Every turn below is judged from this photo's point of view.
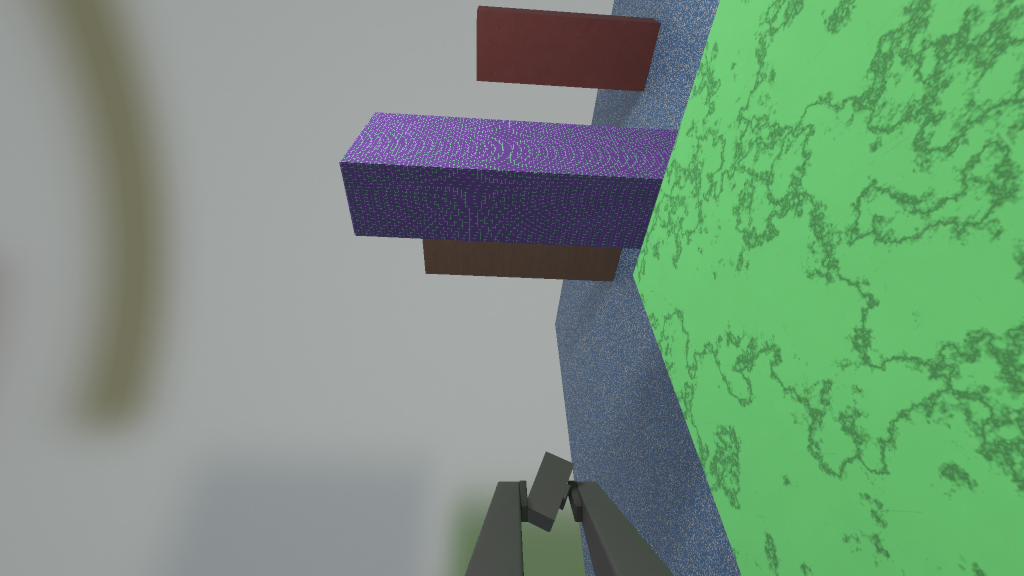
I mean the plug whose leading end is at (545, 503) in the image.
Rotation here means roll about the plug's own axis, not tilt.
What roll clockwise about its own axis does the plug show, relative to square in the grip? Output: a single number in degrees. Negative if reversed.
24.1
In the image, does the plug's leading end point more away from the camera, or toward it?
away
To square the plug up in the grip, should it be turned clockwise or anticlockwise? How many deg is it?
anticlockwise, 24.1°
